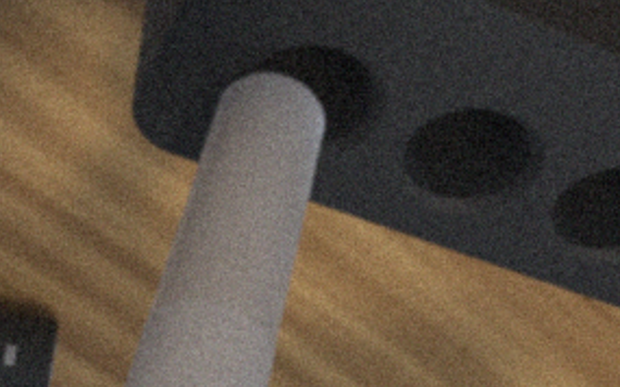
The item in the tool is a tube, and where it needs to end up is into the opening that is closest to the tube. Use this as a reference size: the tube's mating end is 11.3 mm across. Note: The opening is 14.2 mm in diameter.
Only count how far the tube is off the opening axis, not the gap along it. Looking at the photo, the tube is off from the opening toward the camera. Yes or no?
Yes
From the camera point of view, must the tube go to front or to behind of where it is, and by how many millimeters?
To behind, 1.0 mm
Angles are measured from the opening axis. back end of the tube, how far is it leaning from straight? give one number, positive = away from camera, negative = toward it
-2°
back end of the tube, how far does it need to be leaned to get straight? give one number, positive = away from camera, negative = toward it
+2°
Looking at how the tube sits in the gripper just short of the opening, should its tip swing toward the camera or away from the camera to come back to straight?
Its tip should swing 2° toward the camera.
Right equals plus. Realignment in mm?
3.9 mm
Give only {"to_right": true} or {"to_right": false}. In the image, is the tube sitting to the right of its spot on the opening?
{"to_right": false}
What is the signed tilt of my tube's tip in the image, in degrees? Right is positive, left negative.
10°
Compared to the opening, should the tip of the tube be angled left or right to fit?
Left.
